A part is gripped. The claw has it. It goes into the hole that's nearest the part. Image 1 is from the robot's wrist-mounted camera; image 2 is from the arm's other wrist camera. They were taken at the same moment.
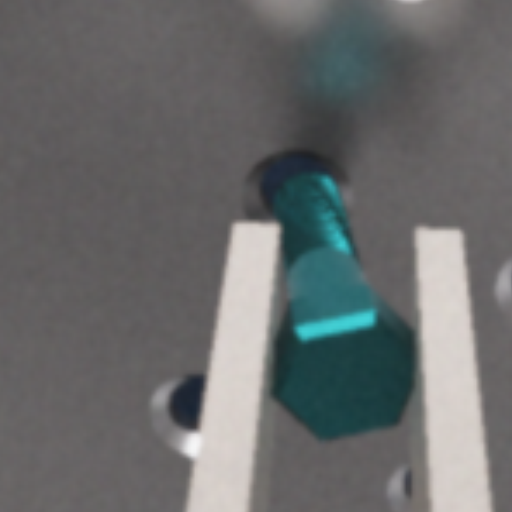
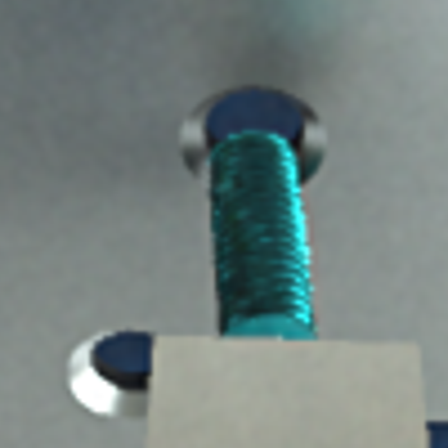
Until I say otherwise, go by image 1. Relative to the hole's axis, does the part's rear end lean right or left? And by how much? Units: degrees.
right, 7°
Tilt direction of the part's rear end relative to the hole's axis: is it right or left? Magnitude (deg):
right, 7°
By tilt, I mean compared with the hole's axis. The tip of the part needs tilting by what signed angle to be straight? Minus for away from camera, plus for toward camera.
+5°
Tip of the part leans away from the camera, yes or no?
Yes
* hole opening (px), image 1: (297, 199)
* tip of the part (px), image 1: (308, 202)
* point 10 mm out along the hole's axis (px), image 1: (292, 257)
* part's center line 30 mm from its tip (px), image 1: (347, 377)
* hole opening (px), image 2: (253, 144)
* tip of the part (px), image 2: (251, 160)
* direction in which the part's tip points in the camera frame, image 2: [-0.07, -0.79, 0.61]
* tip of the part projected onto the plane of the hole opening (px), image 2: (252, 155)
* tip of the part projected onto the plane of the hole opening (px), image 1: (308, 199)
